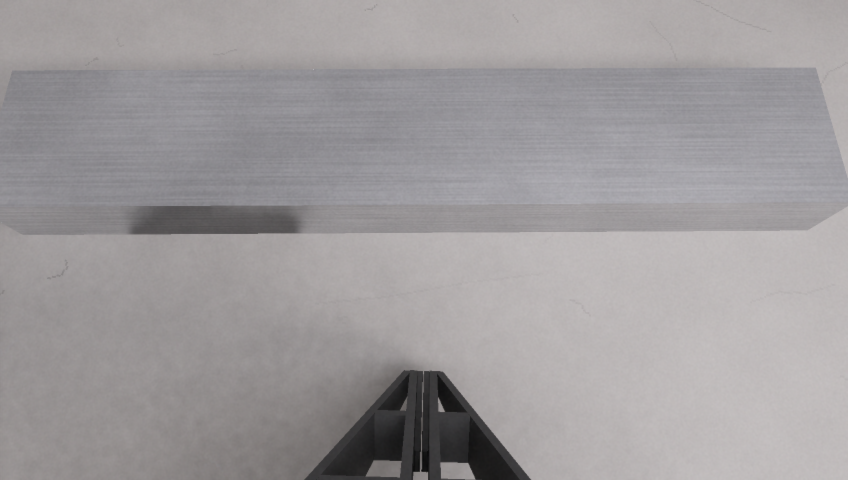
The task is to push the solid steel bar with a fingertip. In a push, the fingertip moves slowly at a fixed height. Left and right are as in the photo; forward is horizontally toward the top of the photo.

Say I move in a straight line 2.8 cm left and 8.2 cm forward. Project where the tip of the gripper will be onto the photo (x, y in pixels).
(332, 104)

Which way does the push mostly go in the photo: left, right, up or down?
up

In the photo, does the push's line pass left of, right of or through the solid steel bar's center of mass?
Left of it

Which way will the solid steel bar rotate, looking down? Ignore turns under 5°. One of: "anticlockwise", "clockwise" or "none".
clockwise

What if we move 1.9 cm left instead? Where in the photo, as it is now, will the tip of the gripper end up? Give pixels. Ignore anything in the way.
(349, 379)

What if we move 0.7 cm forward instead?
(423, 351)
